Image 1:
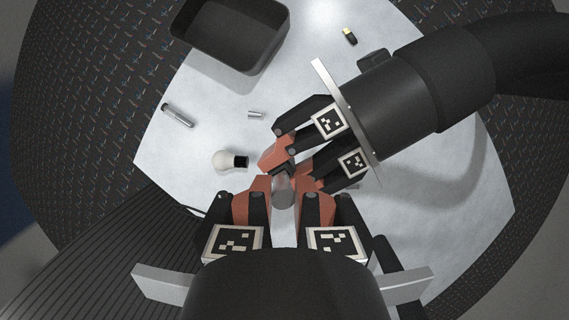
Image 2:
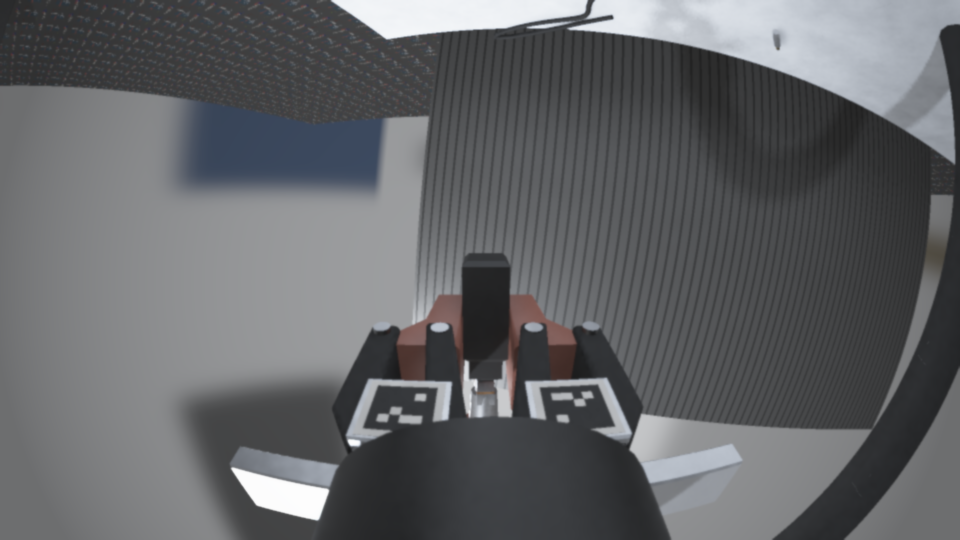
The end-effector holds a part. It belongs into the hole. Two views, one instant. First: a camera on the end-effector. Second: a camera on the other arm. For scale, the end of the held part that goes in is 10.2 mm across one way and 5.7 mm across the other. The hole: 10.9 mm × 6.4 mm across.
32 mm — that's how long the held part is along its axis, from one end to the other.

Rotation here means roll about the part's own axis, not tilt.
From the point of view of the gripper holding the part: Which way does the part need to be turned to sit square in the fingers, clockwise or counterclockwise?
clockwise
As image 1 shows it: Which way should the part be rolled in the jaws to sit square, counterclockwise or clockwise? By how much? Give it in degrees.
31 degrees clockwise
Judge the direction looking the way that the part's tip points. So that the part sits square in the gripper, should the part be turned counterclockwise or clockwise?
clockwise
